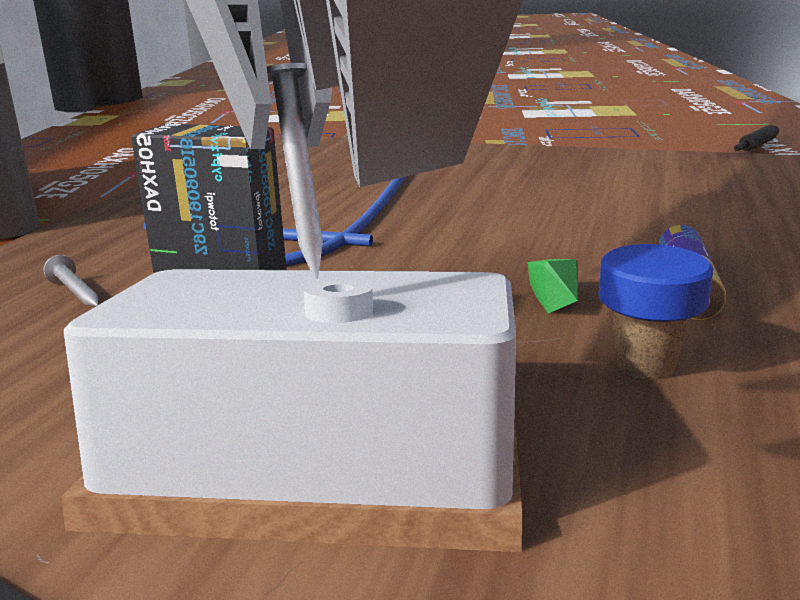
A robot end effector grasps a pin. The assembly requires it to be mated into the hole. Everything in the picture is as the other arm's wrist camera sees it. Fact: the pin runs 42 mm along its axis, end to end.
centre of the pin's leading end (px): [316, 278]
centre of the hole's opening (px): [338, 288]
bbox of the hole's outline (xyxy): [323, 284, 353, 291]
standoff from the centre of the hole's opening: 0 mm
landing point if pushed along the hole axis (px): [316, 280]
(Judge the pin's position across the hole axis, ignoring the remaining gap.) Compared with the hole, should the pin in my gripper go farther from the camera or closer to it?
It should go closer to the camera.
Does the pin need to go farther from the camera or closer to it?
Closer to the camera, by 7 mm.
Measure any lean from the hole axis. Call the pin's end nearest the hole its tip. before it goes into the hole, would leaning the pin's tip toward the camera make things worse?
yes
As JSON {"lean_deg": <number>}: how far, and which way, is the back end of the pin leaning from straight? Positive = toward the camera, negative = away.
{"lean_deg": -11}
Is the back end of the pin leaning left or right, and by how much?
Left, 7°
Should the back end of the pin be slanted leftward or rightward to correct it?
It should be slanted rightward.
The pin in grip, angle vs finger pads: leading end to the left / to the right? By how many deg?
4° right
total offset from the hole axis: 8 mm
